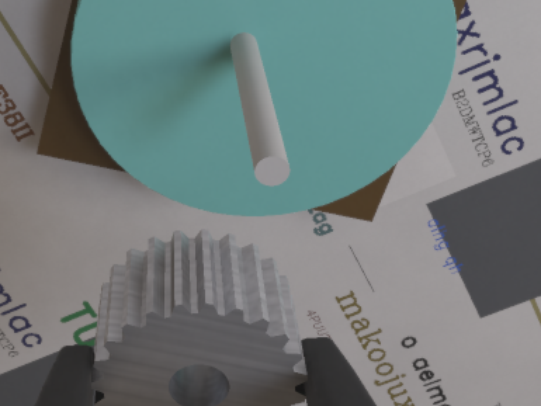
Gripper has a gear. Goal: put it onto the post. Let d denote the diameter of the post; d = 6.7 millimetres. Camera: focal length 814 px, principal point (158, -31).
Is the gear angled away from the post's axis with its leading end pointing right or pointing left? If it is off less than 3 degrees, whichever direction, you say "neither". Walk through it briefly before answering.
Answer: Leading end at (195, 307)
10 mm back along its center line: (197, 360)
If it were straight, that would be at (199, 360)
The difference has a component of 1.4 px left
At about 7.05 px/mm, that's 1.4 / 7.05 = 0.2 mm
Its rear end leans asin(0.2 / 10) = 1° that way, so its leading end points right
=> neither

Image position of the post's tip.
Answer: (272, 171)

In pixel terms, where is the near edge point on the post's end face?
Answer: (270, 156)

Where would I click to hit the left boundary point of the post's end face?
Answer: (254, 173)

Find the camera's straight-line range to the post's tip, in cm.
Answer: 15.9 cm

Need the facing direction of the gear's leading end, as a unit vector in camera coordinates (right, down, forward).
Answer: [0.01, -0.37, 0.93]

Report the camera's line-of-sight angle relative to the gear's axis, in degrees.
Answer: 45 degrees

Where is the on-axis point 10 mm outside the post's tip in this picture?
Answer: (280, 205)

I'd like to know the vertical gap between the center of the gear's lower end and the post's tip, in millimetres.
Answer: 31.5 mm

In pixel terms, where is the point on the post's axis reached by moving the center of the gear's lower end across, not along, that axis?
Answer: (300, 296)

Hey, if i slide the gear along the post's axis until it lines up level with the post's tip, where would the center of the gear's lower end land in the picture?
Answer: (187, 180)
